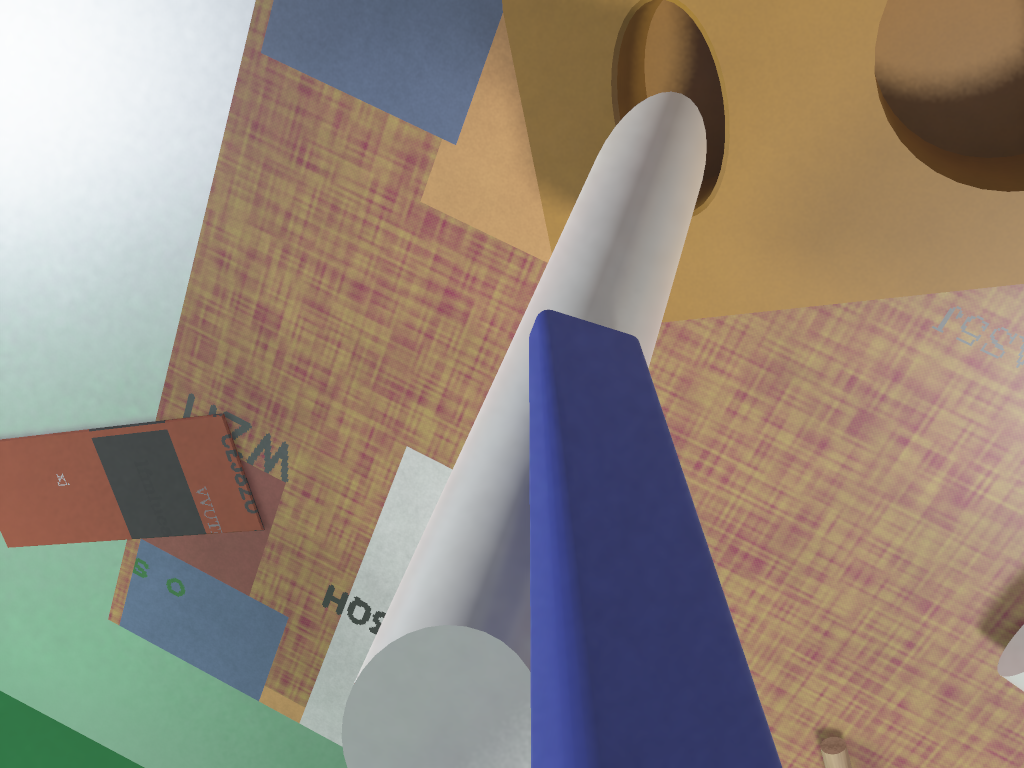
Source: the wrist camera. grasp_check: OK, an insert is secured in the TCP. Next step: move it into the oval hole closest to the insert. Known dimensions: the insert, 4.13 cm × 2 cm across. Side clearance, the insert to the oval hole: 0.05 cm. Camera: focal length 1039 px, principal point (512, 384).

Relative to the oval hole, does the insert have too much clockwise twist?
Yes.
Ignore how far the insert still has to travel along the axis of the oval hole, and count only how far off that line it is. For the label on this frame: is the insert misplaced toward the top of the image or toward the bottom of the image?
Bottom
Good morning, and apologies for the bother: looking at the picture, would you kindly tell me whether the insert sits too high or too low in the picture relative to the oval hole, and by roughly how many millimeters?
Too low, by 11.4 mm
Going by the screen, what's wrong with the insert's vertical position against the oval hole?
It's low
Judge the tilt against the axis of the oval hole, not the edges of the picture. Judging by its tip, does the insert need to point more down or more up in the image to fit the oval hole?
down
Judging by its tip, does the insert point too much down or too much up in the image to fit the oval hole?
up
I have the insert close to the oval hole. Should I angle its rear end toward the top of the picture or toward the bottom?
Top
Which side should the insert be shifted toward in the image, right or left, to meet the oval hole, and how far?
Right, 1.2 mm
